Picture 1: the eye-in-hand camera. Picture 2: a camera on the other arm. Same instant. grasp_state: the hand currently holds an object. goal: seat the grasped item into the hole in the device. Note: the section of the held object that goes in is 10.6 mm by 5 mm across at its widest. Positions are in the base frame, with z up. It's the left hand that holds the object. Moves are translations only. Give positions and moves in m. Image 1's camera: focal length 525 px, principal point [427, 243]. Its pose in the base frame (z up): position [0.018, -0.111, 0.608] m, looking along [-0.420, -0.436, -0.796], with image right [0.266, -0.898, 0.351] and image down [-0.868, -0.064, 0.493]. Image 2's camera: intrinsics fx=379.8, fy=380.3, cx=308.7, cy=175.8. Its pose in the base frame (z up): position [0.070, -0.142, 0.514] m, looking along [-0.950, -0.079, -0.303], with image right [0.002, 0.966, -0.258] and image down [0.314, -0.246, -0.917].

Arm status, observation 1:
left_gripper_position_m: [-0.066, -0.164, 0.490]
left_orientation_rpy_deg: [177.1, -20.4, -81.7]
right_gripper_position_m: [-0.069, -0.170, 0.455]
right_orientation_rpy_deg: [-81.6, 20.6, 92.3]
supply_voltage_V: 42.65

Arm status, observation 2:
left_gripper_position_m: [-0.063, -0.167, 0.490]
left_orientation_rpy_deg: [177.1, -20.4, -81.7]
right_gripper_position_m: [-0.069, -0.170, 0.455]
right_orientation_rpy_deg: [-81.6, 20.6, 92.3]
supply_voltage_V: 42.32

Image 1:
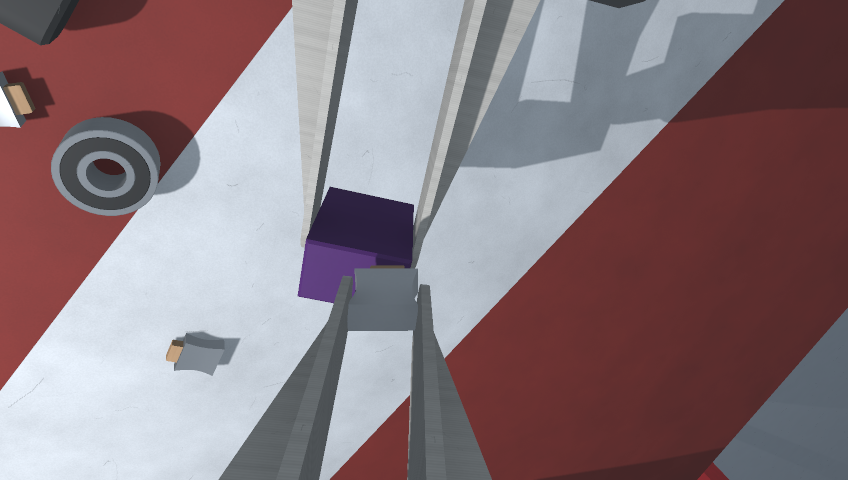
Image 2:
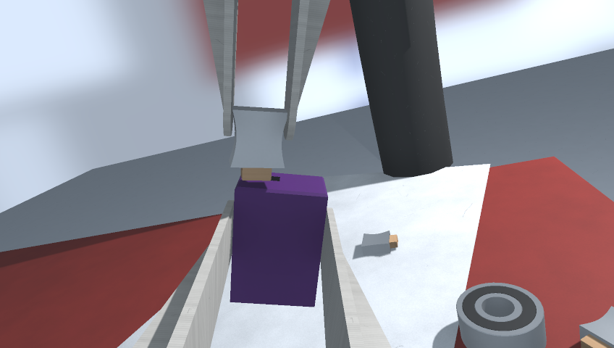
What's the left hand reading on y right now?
-0.167 m

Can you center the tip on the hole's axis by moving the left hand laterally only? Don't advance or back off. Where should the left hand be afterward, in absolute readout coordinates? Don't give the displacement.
[-0.072, -0.164, 0.489]

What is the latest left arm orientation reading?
[177.1, -20.4, -81.7]
